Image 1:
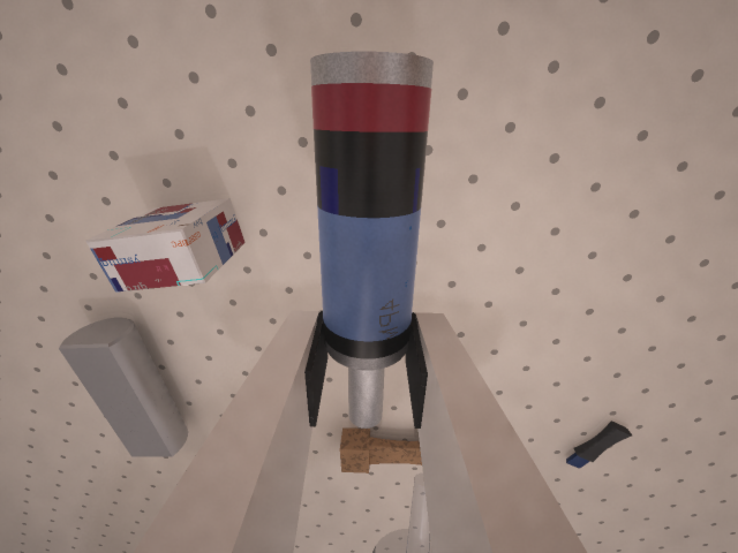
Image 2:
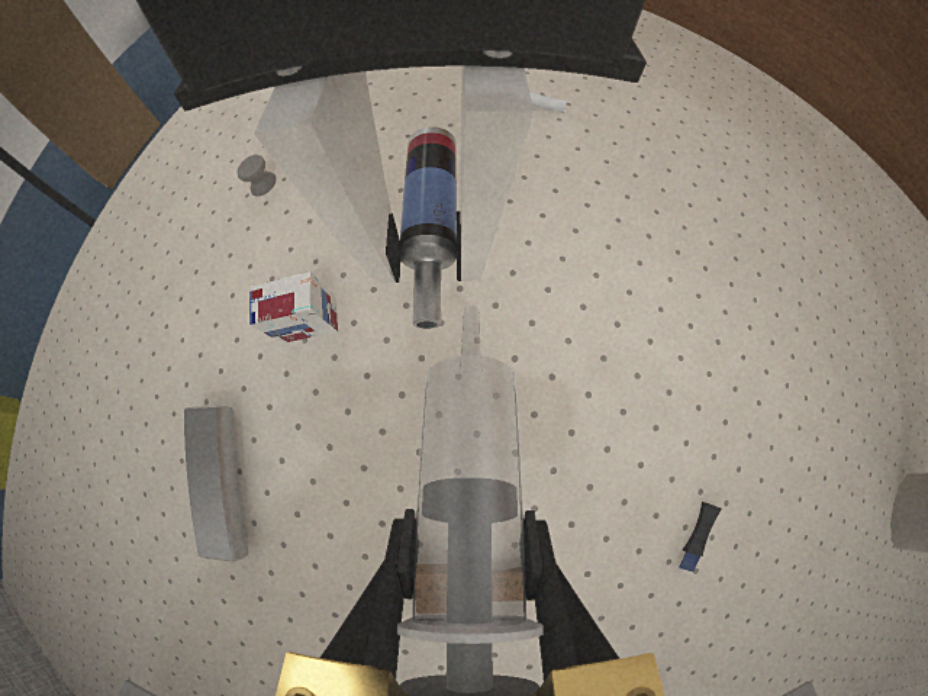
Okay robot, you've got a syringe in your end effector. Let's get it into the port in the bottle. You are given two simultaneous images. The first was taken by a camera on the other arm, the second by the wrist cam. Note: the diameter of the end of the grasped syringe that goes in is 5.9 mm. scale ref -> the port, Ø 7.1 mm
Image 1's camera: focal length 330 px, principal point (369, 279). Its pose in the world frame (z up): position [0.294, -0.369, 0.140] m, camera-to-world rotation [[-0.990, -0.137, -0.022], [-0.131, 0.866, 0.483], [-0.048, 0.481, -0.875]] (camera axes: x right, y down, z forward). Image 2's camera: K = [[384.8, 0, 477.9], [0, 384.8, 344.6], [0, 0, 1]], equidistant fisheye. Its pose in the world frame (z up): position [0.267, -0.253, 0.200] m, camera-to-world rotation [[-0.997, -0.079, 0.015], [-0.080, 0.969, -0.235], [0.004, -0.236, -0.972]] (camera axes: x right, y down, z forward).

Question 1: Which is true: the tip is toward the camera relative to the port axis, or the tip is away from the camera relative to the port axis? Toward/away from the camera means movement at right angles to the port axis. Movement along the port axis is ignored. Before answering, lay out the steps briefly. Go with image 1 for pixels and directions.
Image 1: tip at (424, 479), port at (365, 415)
Image 2: tip at (471, 310), port at (426, 324)
Let g be the gap along the axis, d the offset away from image 1's camera, and s the offset to the right in image 1
s ≈ 16.7 mm
In image 1 it looks 14.4 mm out along the axis: 0.66 g - 0.74 d + 0.09 s = 14.4
In image 2 it looks -4.3 mm out along the axis: 0.94 g + 0.33 d - 0.07 s = -4.3
Solving: g = 2.1 mm, d = -15.5 mm
=> toward
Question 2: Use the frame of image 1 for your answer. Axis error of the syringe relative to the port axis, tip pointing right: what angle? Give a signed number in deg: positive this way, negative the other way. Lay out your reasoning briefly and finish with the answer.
Tip at (424, 479)
10 mm back along its center line: (420, 517)
If it were straight, that would be at (420, 504)
The difference has a component of 0.1 px left
At about 4.03 px/mm, that's 0.1 / 4.03 = 0.0 mm
Its tail end leans asin(0.0 / 10) = 0° that way
=> 0
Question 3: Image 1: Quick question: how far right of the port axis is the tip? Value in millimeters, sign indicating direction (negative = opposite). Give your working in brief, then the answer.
Tip at (424, 479), port at (365, 415)
Gap along the axis ≈ 2.0 mm
Pushed straight in, it lands at (424, 474)
Its miss has a component of 63.2 px right
Scale that way ≈ 3.79 px/mm
Offset = 63.2 / 3.79 = 16.7 mm
=> 16.7
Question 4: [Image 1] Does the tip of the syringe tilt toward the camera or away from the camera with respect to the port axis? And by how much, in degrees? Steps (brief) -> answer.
Tip at (424, 479)
10 mm back along its center line: (420, 517)
If it were straight, that would be at (420, 504)
The difference has a component of 14.4 px toward the camera
At about 4.19 px/mm, that's 14.4 / 4.19 = 3.4 mm
Its tail end leans asin(3.4 / 10) = 20° that way, so its tip points away from the camera
=> away, 20°
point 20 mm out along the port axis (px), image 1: (364, 460)
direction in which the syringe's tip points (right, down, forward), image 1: [0.06, -0.99, -0.11]
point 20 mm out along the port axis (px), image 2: (426, 382)
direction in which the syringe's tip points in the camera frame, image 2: [0.00, -0.81, 0.59]
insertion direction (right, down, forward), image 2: [-0.04, -0.96, 0.28]
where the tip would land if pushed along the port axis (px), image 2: (471, 304)
